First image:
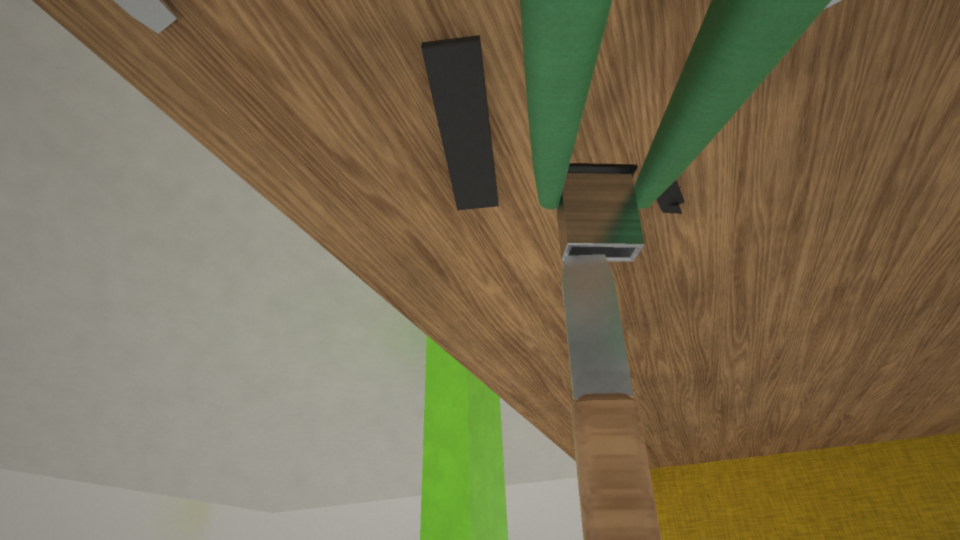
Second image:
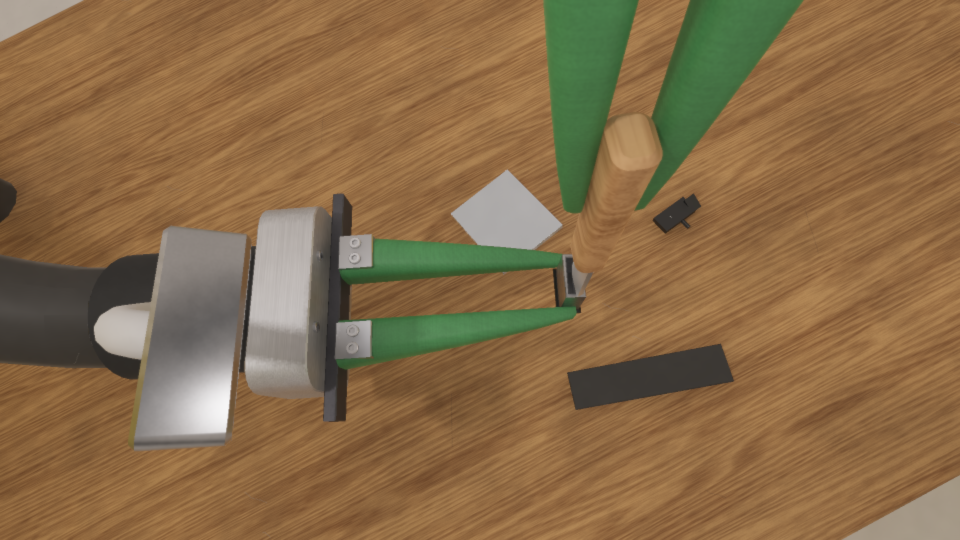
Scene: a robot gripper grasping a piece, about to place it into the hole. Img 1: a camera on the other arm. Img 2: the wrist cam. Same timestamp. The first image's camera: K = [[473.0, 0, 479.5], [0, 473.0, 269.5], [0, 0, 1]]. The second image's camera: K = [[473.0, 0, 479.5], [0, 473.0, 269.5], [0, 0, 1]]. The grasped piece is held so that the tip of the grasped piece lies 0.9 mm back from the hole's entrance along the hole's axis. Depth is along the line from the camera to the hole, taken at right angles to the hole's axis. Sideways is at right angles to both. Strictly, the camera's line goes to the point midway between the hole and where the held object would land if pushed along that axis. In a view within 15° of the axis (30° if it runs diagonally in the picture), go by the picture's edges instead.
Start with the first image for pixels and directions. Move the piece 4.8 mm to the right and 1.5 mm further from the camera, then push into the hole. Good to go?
No. Roll the piece 6 degrees clockwise, as seen from its back end. Then make that move, and push it straight in.

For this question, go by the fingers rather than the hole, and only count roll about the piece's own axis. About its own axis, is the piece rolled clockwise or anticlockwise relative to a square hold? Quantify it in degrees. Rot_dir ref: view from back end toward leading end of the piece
6 degrees anticlockwise
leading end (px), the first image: (584, 256)
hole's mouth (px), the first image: (602, 253)
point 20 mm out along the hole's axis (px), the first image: (611, 320)
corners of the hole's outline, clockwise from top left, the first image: (572, 247), (636, 248), (630, 259), (568, 258)
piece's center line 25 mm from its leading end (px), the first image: (595, 341)
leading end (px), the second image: (575, 284)
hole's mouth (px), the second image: (574, 274)
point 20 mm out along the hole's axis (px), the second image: (580, 260)
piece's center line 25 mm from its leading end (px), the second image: (582, 267)
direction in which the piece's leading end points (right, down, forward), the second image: [0.08, 0.31, 0.95]
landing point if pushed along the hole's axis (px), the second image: (575, 285)
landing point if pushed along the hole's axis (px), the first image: (583, 253)
